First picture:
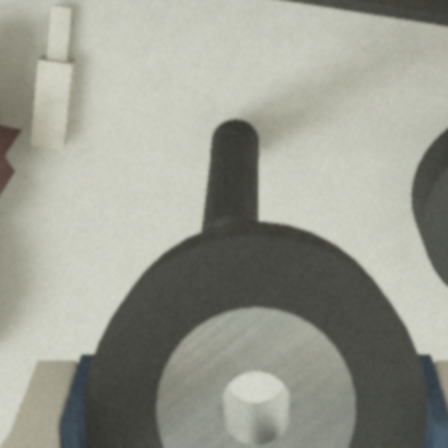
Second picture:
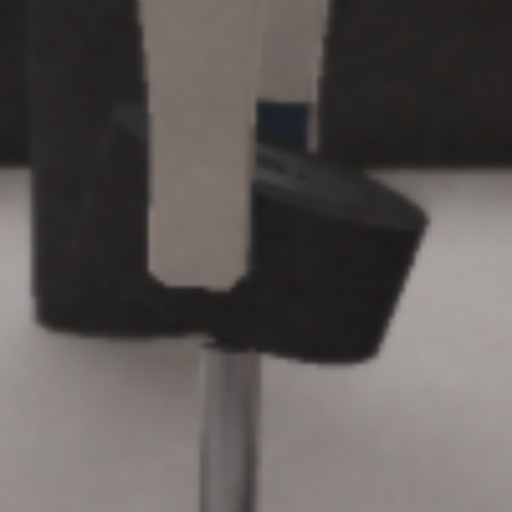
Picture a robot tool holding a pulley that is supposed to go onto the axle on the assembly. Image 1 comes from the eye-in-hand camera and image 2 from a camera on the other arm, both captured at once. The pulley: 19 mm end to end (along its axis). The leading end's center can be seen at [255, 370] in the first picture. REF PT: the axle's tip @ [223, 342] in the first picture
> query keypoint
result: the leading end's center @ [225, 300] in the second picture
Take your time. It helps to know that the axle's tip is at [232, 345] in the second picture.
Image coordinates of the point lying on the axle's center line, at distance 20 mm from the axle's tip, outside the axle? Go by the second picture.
[235, 198]
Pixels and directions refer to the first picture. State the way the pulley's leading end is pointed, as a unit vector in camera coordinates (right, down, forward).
[-0.01, 0.05, 1.00]
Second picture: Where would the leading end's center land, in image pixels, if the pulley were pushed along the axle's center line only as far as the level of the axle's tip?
[224, 353]
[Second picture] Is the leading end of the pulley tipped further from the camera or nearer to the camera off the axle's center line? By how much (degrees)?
Further, 4 degrees
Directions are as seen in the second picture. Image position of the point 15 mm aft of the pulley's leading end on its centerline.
[262, 194]
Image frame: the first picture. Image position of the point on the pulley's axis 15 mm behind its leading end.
[256, 399]
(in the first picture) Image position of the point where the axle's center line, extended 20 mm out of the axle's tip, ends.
[219, 422]
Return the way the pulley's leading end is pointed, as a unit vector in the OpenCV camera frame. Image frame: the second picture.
[-0.31, 0.86, 0.41]
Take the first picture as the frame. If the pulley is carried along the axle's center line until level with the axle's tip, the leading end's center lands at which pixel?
[255, 344]
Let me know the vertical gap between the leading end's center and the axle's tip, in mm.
7.2 mm
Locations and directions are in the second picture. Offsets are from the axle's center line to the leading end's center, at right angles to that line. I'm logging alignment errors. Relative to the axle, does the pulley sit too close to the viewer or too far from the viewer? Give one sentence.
It sits too close to the viewer.
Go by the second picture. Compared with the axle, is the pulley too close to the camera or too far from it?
Too close
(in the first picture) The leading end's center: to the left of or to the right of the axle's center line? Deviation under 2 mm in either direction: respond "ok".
Right
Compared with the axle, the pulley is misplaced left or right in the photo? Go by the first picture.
Right
